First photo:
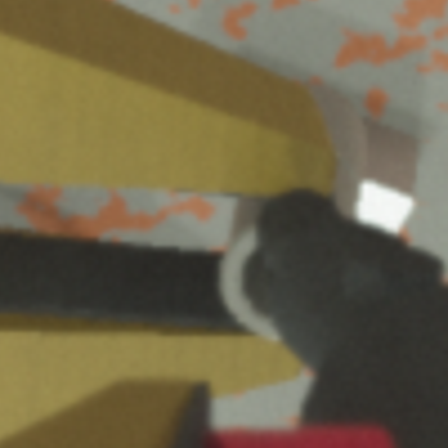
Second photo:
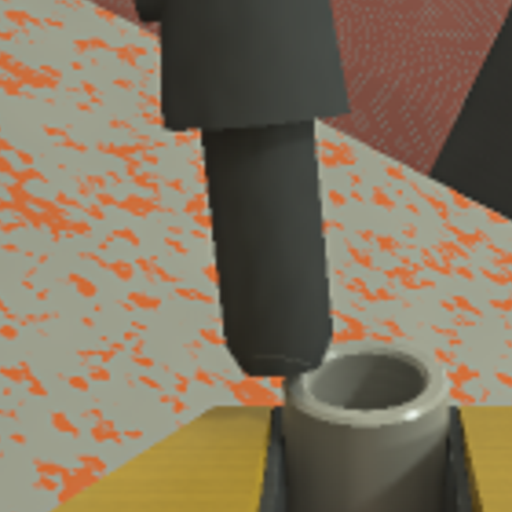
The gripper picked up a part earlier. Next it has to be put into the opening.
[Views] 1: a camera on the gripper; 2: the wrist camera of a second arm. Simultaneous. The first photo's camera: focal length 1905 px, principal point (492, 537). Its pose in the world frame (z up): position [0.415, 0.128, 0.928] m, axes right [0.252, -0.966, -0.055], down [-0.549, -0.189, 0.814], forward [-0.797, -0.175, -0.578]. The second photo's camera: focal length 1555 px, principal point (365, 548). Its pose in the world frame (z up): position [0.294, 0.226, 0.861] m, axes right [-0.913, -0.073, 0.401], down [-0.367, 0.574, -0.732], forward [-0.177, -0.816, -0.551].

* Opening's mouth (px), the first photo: (288, 281)
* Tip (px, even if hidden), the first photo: (292, 223)
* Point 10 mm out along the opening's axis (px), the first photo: (282, 326)
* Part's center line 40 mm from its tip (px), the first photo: (424, 397)
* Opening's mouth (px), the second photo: (365, 377)
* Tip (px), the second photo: (282, 368)
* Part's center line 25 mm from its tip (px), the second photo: (247, 27)
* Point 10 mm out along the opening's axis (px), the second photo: (365, 259)
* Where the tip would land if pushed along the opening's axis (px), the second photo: (282, 379)
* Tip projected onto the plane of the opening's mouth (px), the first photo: (293, 218)
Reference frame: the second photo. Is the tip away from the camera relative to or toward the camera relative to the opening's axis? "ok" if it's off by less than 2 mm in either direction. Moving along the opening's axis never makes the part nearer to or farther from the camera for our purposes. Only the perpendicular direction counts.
ok
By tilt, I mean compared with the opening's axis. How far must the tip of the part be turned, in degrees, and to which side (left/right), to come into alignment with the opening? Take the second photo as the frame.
4 degrees, left
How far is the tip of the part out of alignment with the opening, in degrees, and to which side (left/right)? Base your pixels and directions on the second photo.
4 degrees, right
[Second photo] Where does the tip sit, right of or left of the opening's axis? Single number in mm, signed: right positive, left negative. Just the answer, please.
-6.4
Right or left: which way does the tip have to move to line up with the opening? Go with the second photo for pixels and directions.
Right
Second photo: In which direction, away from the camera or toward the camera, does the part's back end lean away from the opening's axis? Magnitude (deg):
Away, 17°
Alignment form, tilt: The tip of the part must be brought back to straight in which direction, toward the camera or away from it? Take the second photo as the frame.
The tip must be brought back 17° away from the camera.
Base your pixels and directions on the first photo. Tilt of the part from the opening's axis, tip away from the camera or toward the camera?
Away
